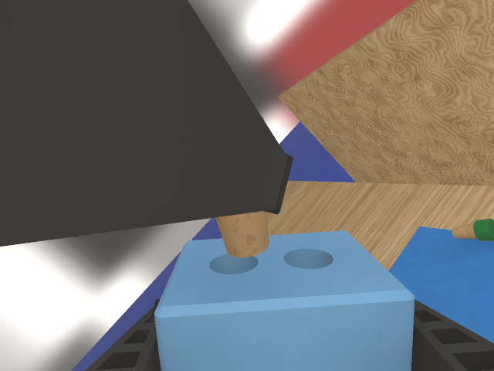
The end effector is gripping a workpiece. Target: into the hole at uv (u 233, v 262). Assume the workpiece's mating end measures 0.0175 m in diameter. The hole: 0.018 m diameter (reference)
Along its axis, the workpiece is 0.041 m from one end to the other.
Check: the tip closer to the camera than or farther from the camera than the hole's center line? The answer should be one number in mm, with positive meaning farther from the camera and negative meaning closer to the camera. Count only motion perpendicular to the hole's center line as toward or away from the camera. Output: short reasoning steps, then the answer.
Tip at [248, 245], hole at [233, 262]
Gap along the axis ≈ 10.3 mm
Pushed straight in, it lands at [249, 275]
Its miss has a component of 13.2 px closer to the camera
Scale that way ≈ 1.26 px/mm
Offset = 13.2 / 1.26 = 10.5 mm
Answer: -10.5
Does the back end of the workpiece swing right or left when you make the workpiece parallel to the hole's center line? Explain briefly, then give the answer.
Tip at [248, 245]
10 mm back along its center line: [241, 218]
If it were straight, that would be at [246, 216]
The difference has a component of 4.6 px left
At about 3.13 px/mm, that's 4.6 / 3.13 = 1.5 mm
Its back end leans asin(1.5 / 10) = 9° that way, so its tip points right
Answer: Right
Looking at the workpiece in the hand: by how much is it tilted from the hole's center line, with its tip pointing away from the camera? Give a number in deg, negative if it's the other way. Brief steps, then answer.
If it were straight, the workpiece would be seen about 69° from end-on
It's seen about 61° from end-on
Its back end leans 69 - 61 = 8° closer to the camera, so its tip points farther from the camera
Answer: 8
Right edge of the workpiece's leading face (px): [269, 241]
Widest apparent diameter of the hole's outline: 49 px
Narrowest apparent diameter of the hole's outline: 21 px
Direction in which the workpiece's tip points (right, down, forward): [0.19, 0.93, 0.31]
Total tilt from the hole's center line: 11°
